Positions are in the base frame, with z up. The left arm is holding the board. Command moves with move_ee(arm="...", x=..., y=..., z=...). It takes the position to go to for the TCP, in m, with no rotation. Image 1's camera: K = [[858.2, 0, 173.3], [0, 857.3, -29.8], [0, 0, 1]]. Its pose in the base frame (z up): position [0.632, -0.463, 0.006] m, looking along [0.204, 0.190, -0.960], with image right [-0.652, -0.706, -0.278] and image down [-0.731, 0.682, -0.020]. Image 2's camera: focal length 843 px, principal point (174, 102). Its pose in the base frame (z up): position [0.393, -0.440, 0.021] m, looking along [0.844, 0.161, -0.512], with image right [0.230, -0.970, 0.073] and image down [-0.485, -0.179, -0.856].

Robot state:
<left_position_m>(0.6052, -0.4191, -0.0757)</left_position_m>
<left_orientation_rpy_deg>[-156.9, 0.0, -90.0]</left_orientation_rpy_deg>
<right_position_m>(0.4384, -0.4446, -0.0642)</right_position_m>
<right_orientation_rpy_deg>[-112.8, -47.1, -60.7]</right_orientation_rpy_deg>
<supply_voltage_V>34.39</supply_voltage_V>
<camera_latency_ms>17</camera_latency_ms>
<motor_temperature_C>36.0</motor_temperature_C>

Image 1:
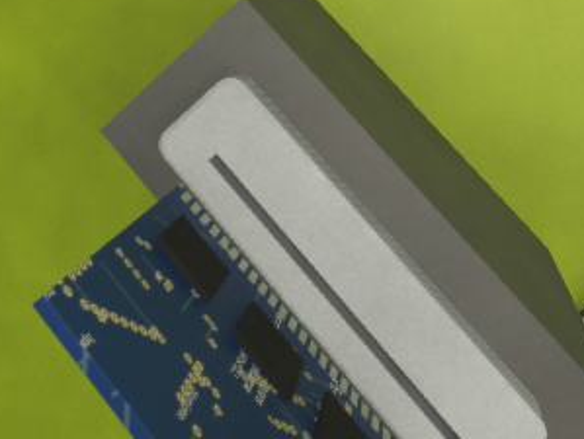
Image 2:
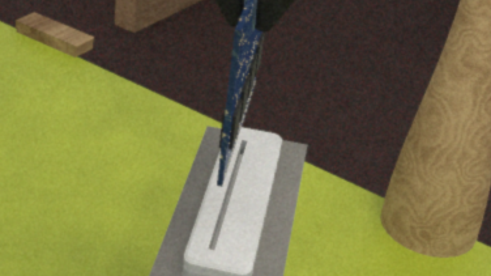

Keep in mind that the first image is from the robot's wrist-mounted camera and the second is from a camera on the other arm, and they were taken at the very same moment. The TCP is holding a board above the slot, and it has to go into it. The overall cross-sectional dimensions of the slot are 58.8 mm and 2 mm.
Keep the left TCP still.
move_ee(arm="left", x=0.6052, y=-0.4191, z=-0.0757)
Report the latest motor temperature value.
36.0 C
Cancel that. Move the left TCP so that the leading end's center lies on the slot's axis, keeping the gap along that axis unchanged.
move_ee(arm="left", x=0.6052, y=-0.4191, z=-0.0757)
